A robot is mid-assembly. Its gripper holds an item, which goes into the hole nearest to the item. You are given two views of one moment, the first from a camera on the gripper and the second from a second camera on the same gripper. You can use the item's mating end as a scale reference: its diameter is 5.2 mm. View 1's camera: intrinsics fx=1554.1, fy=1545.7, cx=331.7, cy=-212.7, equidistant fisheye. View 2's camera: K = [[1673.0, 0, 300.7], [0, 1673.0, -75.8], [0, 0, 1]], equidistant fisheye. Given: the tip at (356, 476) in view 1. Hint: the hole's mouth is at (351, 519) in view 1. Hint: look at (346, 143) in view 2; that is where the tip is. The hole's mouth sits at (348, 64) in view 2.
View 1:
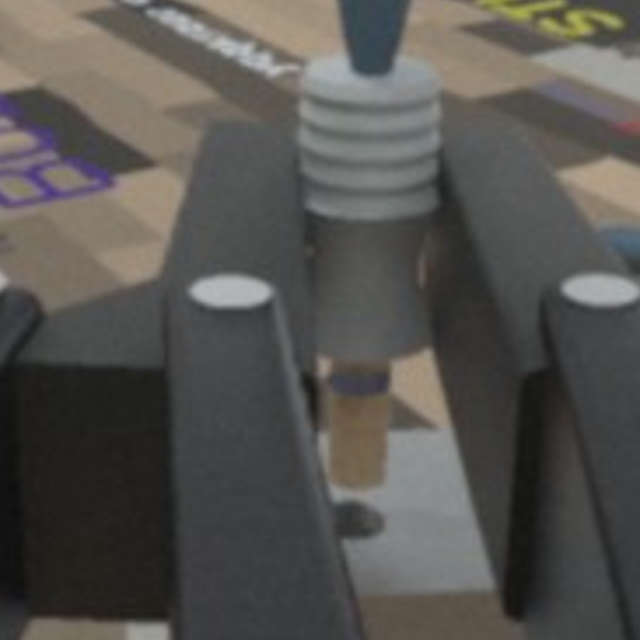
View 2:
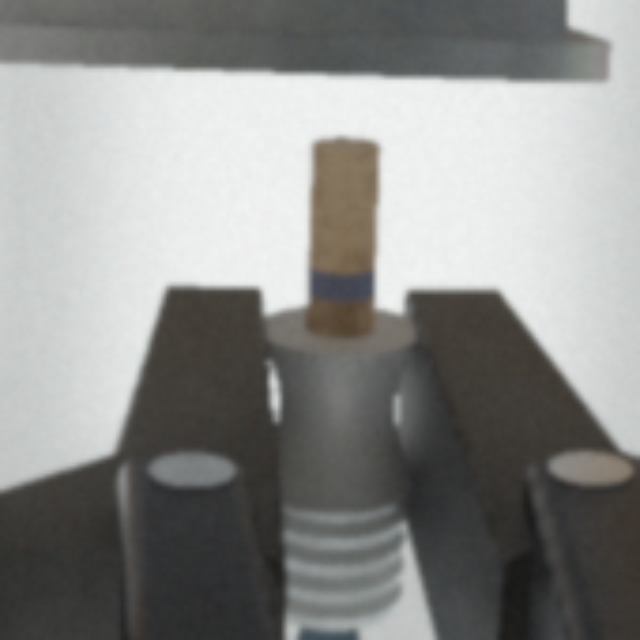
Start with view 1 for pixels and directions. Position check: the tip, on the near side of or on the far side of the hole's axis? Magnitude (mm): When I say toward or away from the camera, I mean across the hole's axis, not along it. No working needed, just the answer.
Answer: near side, 1 mm
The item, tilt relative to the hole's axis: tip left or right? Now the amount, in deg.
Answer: right, 1 degree
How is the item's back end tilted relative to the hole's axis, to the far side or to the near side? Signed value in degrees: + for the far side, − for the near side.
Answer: 4
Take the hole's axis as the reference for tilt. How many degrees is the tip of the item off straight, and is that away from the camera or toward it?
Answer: 4°, toward the camera
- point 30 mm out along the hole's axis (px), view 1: (368, 225)
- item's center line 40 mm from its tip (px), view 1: (372, 40)
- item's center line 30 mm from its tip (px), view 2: (333, 515)
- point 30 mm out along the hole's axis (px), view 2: (333, 450)
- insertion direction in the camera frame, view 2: [0.03, -1.00, 0.01]
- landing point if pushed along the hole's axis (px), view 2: (349, 65)
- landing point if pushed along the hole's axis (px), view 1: (353, 528)
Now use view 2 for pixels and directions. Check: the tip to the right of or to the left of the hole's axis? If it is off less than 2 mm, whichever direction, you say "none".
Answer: none
